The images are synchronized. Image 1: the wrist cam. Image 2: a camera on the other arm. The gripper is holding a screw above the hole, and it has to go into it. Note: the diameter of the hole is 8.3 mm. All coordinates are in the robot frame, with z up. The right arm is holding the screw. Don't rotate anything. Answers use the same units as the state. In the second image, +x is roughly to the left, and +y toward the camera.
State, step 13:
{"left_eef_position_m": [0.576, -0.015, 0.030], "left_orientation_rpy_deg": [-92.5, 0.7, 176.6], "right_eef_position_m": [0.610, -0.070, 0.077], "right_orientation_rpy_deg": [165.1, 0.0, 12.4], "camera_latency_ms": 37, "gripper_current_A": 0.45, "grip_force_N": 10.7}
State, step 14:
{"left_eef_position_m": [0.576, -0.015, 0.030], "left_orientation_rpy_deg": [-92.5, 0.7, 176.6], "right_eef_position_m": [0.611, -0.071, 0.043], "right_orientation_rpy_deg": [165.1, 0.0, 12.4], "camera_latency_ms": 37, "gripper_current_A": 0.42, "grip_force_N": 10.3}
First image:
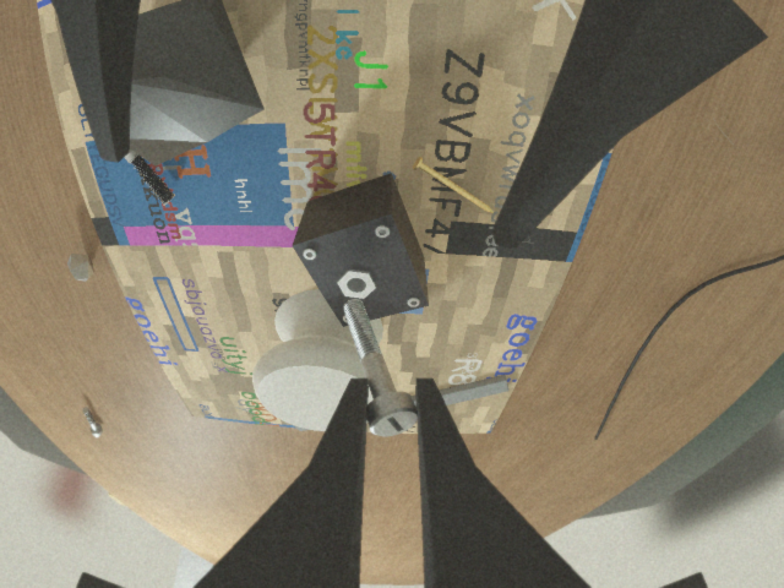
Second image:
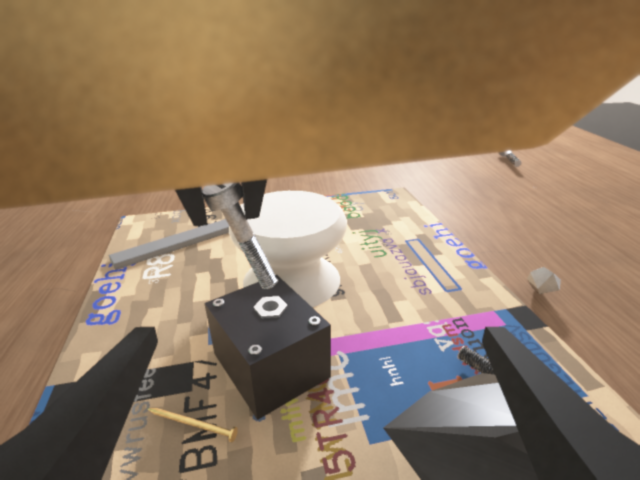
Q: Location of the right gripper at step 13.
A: [0.610, -0.070, 0.077]

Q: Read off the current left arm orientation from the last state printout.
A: [-92.5, 0.7, 176.6]

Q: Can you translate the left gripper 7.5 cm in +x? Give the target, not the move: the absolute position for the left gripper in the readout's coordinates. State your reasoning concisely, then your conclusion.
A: Now at [0.576, -0.015, 0.030]
Move by [0.075, 0.000, 0.000]
x: 0.576 + 0.075 = 0.651
y: -0.015 + 0.000 = -0.015
z: 0.030 + 0.000 = 0.030
=> [0.651, -0.015, 0.030]
